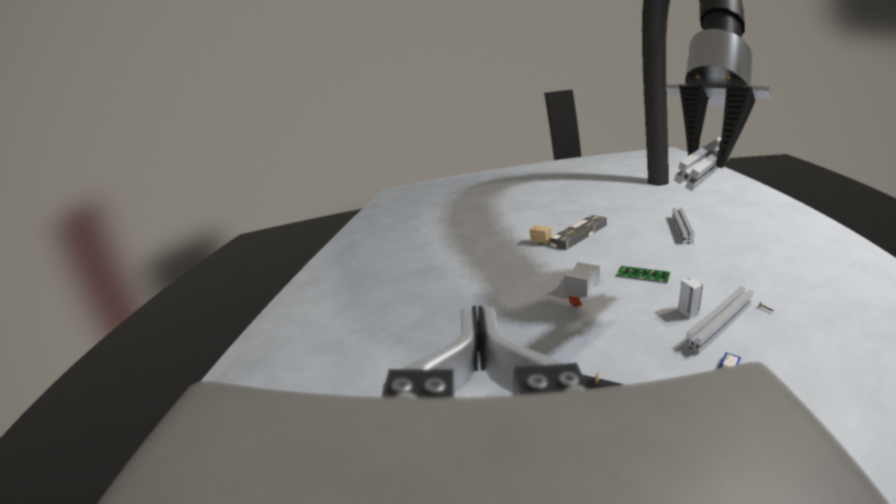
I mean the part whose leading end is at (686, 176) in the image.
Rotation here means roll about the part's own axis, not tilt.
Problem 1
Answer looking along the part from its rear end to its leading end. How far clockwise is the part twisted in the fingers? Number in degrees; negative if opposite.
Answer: -23

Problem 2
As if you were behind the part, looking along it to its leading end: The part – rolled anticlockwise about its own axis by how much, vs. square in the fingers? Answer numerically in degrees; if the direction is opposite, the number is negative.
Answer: +23

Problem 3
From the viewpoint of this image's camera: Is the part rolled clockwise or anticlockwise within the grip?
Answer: clockwise
